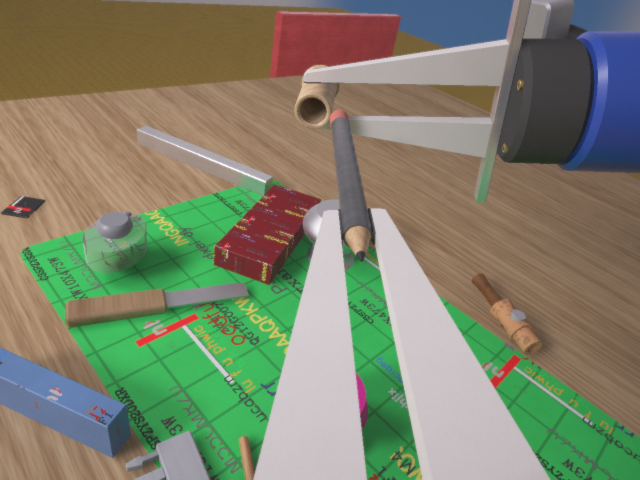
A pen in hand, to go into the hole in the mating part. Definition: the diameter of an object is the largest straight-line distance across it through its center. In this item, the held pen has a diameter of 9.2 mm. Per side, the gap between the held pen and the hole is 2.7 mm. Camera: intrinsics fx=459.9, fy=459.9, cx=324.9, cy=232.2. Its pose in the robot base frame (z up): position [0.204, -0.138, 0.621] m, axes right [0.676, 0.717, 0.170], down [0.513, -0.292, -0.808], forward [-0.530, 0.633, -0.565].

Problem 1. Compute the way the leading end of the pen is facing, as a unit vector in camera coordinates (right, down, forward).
[-0.03, -0.55, 0.83]
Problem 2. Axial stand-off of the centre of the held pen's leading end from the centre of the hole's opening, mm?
14.5 mm
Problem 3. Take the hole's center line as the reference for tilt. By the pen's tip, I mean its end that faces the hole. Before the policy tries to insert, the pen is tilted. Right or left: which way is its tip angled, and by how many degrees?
Left, 6 degrees
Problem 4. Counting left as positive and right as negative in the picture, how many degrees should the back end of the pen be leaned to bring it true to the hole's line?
6°
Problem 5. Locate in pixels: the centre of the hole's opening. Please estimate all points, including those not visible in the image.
(312, 111)
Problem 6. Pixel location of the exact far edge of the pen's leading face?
(337, 124)
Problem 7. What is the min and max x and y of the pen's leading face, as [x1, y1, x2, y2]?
[331, 110, 346, 124]
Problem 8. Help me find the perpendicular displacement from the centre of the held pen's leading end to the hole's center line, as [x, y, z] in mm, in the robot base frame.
[-10.8, -9.1, -6.1]
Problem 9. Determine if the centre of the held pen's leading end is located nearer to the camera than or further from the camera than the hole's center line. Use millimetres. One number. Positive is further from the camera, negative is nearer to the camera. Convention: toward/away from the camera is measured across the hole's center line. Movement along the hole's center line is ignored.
-6.8
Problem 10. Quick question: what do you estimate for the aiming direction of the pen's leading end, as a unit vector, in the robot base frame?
[-0.74, 0.67, -0.03]
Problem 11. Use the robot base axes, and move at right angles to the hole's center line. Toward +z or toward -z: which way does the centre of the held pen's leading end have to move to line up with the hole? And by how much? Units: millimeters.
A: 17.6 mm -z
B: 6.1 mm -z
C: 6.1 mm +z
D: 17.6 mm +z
B
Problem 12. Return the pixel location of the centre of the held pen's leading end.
(339, 117)
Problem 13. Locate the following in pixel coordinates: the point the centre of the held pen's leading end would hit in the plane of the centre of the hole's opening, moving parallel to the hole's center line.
(341, 106)
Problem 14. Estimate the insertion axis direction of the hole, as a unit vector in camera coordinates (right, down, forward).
[0.10, -0.62, 0.78]
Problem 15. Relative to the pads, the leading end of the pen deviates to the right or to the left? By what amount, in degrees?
0 degrees
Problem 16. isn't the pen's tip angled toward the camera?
no
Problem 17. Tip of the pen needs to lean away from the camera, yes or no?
No
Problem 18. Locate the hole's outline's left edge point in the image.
(299, 108)
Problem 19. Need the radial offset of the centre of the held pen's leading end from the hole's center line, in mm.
15.4 mm
